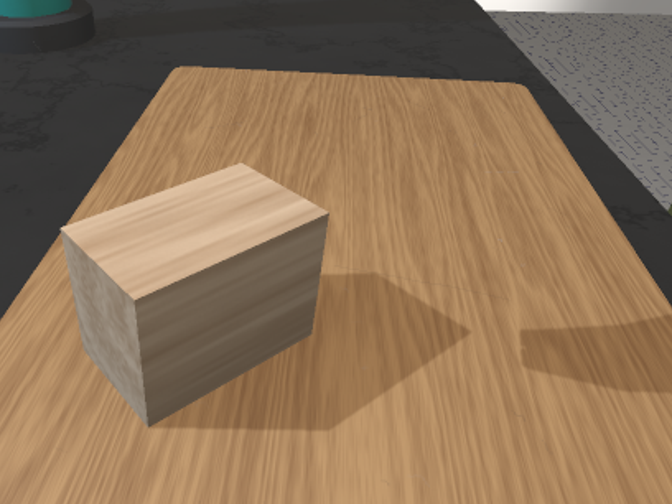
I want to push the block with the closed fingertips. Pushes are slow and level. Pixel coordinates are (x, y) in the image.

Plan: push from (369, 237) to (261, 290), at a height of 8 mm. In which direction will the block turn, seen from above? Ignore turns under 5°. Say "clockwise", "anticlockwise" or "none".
none
